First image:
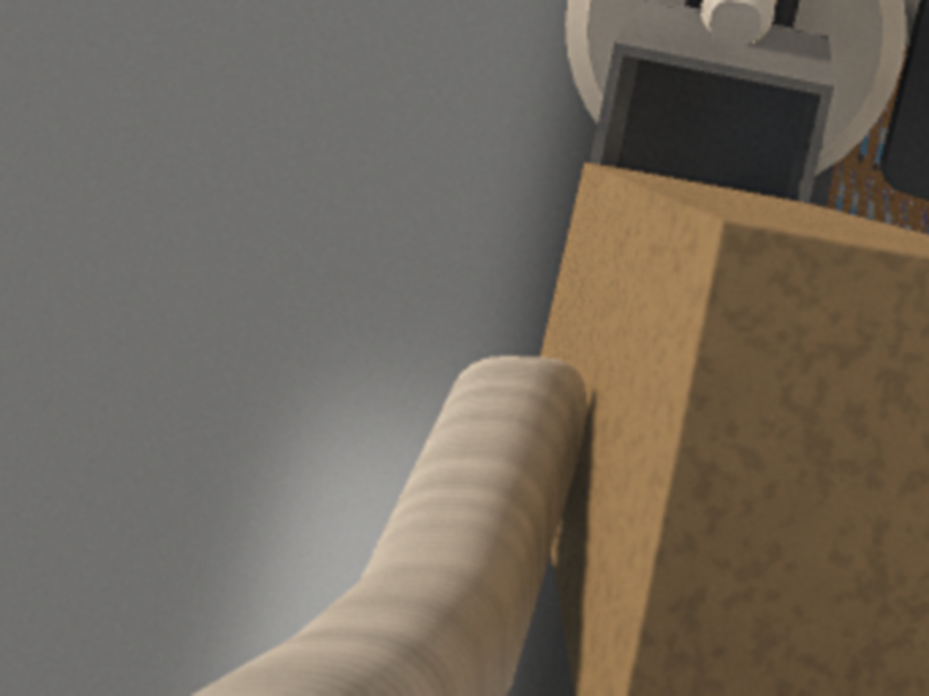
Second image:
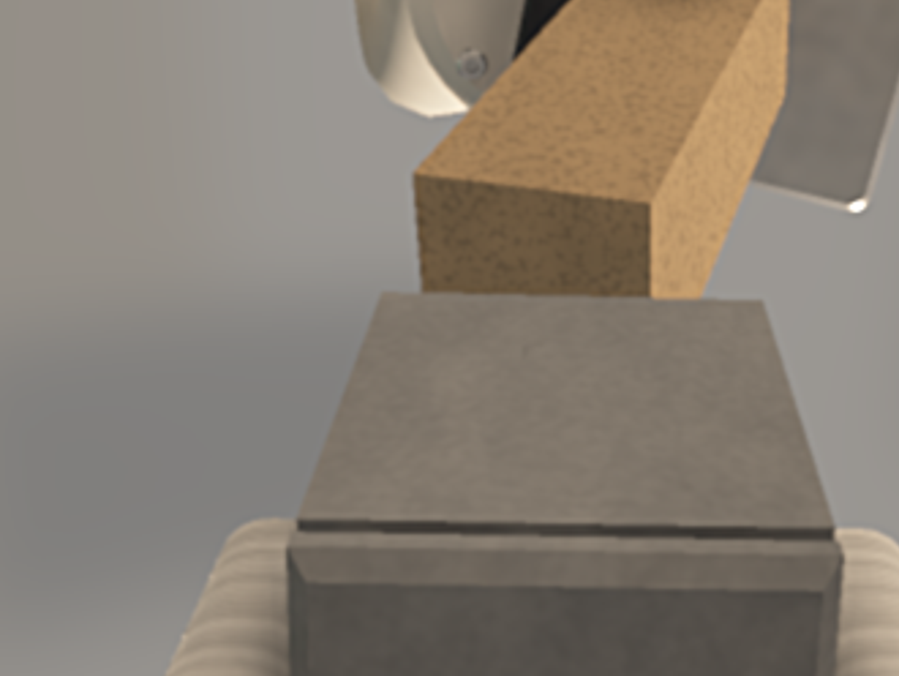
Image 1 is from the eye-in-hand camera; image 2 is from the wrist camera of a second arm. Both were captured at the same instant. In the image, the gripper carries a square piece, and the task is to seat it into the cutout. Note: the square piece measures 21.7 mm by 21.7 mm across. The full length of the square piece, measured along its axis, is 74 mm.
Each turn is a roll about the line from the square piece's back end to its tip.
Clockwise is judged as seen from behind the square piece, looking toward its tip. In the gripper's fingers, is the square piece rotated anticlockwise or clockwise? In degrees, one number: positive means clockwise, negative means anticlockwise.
9
